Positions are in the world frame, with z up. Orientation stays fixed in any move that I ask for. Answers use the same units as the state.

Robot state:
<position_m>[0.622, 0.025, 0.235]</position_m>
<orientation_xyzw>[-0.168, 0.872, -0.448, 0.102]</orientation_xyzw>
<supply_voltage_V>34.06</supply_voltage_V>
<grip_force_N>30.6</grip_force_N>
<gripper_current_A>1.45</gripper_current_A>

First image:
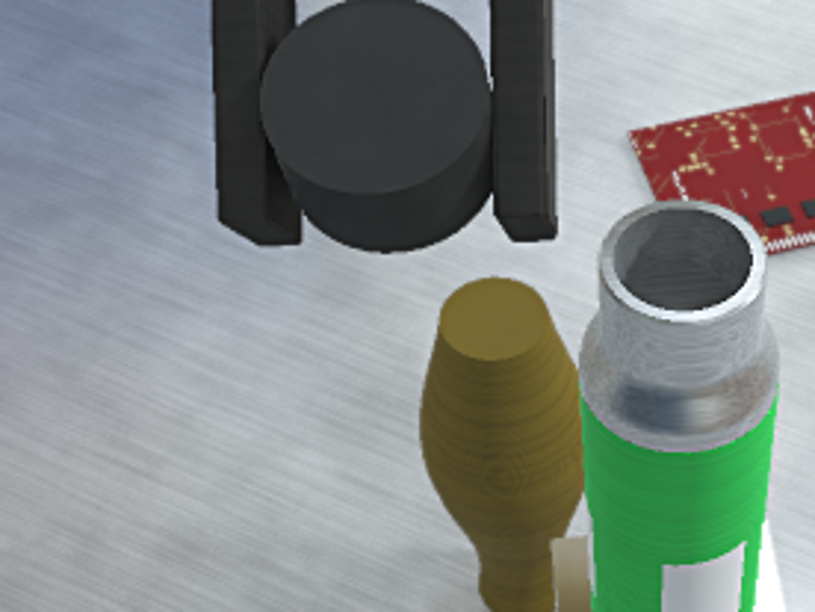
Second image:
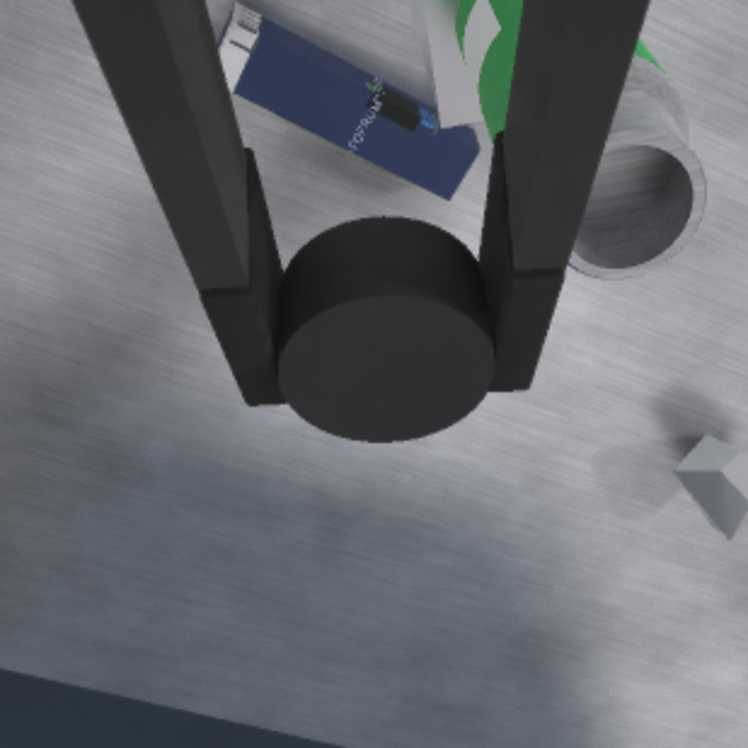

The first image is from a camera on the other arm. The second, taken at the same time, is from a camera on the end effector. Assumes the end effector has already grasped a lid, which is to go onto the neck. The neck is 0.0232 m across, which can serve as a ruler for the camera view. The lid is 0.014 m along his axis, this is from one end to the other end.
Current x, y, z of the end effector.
[0.622, 0.025, 0.235]

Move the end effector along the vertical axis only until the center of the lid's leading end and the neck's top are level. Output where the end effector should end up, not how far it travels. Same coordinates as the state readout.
[0.622, 0.025, 0.217]
